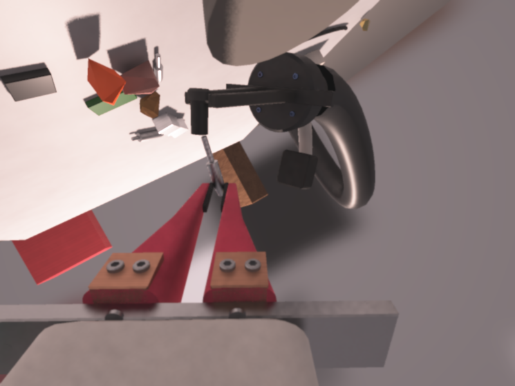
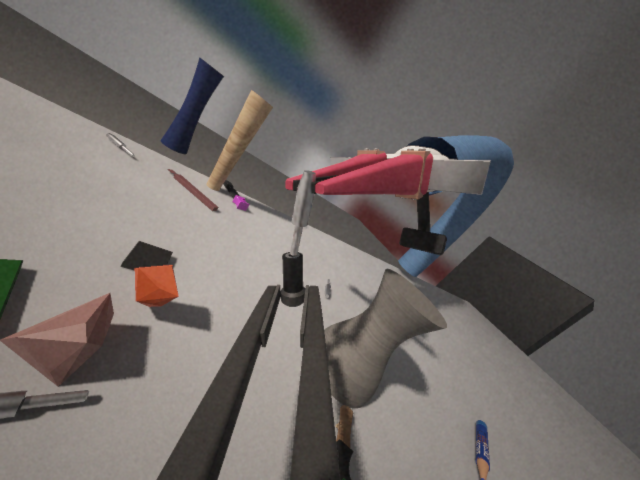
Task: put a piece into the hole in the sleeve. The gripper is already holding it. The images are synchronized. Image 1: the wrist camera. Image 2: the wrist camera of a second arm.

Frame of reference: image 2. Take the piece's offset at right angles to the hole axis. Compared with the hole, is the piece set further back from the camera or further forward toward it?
Further forward
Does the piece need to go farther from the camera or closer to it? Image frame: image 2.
Farther from the camera, by 3 mm.
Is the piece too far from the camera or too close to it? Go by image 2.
Too close to the camera, by 3 mm.
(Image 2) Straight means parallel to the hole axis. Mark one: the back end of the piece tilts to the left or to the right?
right
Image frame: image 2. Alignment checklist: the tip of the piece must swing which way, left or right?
right
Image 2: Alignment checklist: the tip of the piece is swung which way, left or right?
left
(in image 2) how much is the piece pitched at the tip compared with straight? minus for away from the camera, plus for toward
-13.9°
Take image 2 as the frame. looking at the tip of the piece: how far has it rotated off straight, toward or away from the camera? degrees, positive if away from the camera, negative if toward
+13.9°
